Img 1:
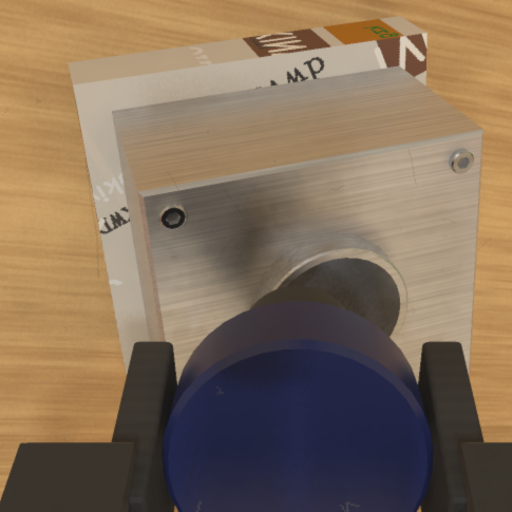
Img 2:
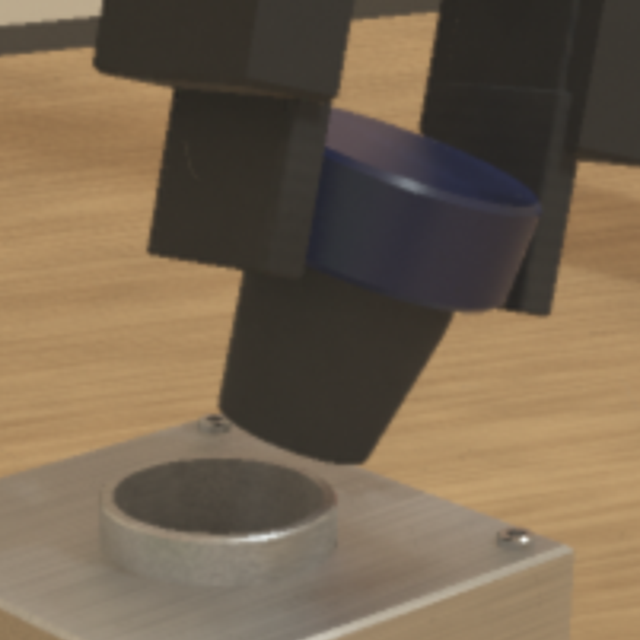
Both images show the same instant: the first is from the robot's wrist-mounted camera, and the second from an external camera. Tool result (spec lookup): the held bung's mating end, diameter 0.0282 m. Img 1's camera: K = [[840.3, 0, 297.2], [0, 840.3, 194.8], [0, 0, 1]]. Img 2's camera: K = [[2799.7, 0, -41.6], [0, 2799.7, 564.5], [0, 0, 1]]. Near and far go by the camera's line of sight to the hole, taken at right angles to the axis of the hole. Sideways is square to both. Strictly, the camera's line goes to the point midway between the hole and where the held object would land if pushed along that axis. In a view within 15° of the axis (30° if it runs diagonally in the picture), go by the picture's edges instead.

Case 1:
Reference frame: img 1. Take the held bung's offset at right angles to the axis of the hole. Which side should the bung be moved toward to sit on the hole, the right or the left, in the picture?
right
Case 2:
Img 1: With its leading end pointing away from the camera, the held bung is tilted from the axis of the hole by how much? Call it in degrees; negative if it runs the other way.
16
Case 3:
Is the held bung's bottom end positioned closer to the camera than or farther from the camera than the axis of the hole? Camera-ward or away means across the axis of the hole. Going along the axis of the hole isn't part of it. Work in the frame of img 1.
closer
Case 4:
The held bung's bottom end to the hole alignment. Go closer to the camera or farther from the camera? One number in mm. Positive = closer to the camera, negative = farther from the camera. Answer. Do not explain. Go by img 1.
-7
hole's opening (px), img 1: (335, 318)
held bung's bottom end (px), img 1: (297, 338)
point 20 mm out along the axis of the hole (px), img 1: (372, 379)
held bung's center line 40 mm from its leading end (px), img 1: (297, 465)
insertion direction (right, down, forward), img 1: [-0.30, -0.43, 0.85]
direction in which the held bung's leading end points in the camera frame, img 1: [0.00, -0.30, 0.96]
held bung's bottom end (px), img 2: (293, 430)
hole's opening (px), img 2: (217, 494)
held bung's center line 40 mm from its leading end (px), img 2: (401, 151)
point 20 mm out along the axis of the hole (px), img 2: (218, 353)
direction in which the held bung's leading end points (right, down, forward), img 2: [-0.31, 0.89, 0.34]
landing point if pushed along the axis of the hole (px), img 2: (292, 483)
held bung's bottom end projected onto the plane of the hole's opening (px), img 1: (286, 315)
